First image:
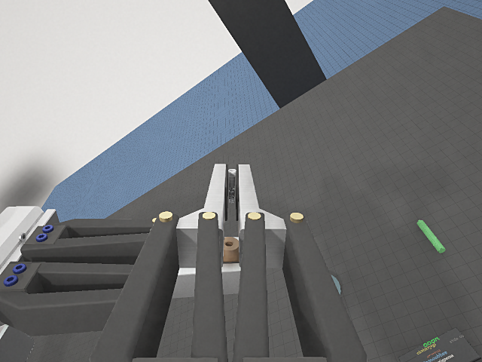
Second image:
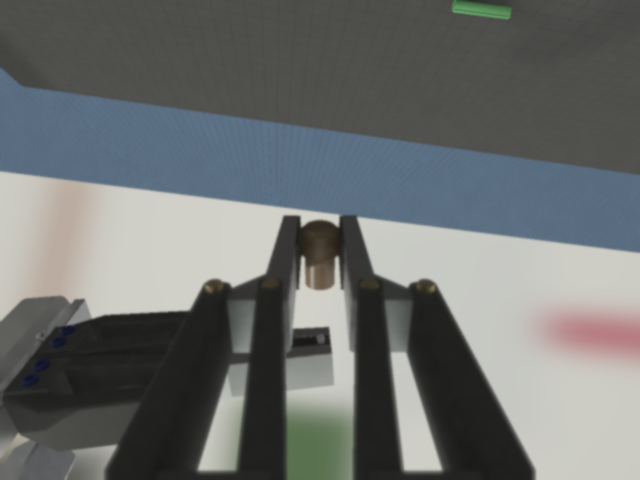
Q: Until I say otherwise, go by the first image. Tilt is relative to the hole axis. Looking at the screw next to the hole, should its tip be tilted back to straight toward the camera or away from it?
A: Its tip should be tilted back away from the camera.

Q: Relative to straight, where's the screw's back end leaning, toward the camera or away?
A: It's leaning away from the camera.

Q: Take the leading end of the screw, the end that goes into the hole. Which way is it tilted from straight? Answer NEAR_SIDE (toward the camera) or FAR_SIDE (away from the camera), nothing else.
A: NEAR_SIDE

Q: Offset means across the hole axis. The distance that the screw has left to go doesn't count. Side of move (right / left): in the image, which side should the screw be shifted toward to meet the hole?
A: Left

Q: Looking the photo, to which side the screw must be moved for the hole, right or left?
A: Left
